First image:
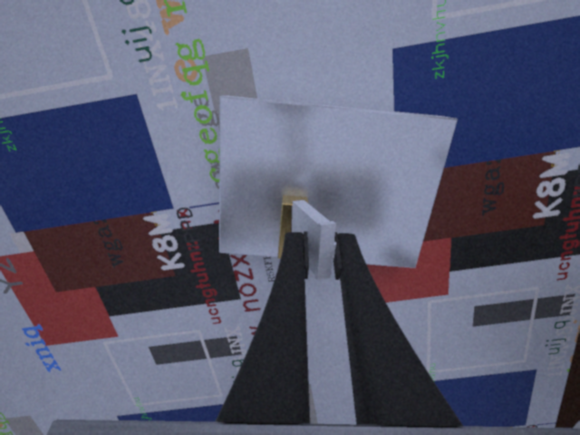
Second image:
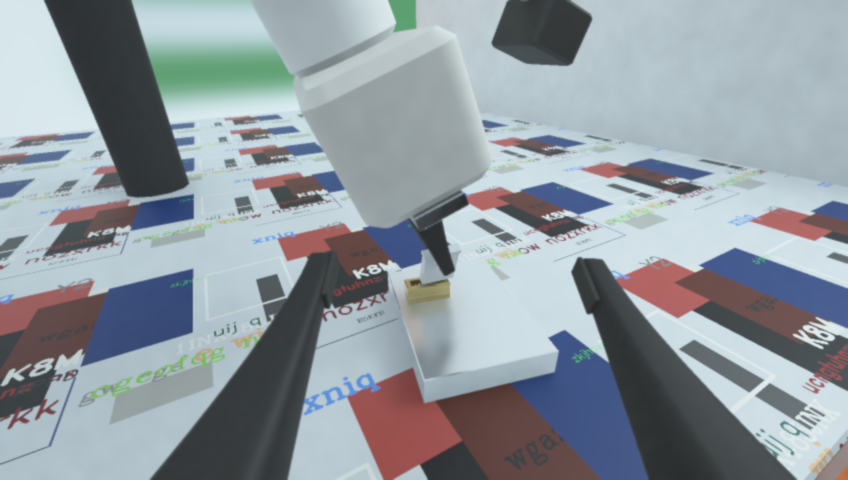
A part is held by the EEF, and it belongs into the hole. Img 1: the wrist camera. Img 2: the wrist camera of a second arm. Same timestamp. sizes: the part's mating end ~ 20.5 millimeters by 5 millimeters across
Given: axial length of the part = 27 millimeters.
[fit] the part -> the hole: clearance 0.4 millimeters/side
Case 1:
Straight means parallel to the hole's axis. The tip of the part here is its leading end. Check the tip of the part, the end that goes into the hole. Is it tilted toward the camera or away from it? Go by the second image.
Away from it

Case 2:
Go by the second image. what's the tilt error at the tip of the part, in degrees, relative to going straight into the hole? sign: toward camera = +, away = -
-21°

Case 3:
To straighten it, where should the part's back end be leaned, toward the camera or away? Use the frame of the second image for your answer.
It should be leaned away from the camera.

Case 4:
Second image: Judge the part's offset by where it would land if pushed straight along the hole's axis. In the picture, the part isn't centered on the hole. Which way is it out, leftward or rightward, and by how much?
Rightward, 5.9 mm

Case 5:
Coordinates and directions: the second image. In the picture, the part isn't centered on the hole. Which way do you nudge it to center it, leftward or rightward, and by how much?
Leftward, 5.9 mm

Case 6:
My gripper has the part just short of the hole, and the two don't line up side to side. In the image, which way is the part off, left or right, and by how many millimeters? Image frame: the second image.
Right, 5.9 mm

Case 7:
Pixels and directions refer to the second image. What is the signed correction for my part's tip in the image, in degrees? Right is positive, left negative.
6°

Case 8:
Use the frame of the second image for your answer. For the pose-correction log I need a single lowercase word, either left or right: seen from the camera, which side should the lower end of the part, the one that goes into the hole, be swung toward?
right

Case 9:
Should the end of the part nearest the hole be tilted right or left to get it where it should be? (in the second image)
right

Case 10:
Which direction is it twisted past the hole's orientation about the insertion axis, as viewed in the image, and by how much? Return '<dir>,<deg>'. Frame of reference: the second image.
counterclockwise,4
